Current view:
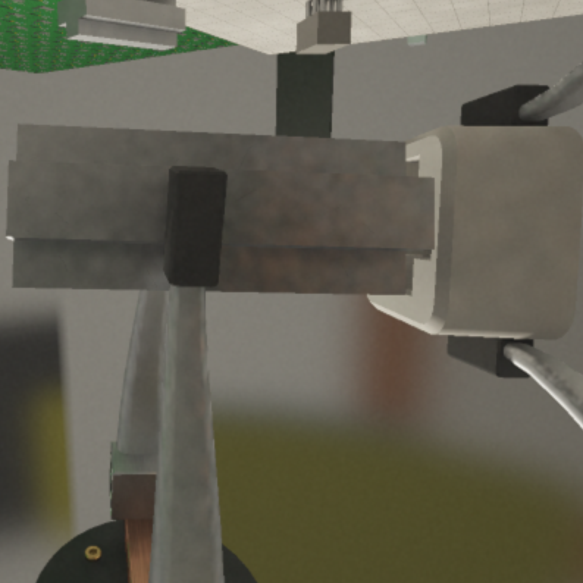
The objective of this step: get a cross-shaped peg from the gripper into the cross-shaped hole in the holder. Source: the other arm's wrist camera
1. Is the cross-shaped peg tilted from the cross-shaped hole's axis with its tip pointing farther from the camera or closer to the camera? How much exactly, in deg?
Farther, 11.4 degrees

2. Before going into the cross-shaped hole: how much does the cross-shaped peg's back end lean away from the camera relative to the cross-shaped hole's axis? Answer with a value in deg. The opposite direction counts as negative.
-11.4

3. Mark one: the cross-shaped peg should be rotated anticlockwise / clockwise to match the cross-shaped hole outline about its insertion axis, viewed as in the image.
clockwise

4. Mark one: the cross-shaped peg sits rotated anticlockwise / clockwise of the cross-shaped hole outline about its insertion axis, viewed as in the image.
anticlockwise

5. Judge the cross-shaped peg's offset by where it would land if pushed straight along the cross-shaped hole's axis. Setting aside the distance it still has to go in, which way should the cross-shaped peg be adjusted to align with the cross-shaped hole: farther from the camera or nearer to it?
Farther

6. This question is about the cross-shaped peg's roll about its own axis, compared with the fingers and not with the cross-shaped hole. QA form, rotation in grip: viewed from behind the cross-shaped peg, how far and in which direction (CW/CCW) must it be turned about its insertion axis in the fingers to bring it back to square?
16.1° CW

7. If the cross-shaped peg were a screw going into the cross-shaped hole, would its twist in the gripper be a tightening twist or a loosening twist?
It would be a loosening twist of 16.1 degrees.

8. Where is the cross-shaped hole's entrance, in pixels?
(403, 226)

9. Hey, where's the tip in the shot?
(387, 221)

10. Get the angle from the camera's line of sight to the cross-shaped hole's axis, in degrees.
69.6 degrees

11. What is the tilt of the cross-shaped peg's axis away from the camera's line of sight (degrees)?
59.6 degrees

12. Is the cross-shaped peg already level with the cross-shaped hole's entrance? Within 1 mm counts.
No

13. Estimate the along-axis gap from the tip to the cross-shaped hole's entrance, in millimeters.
11.0 mm

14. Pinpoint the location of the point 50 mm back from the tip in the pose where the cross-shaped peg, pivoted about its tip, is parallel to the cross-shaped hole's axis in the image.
(170, 215)

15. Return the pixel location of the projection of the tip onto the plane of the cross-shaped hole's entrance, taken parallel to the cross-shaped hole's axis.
(437, 222)
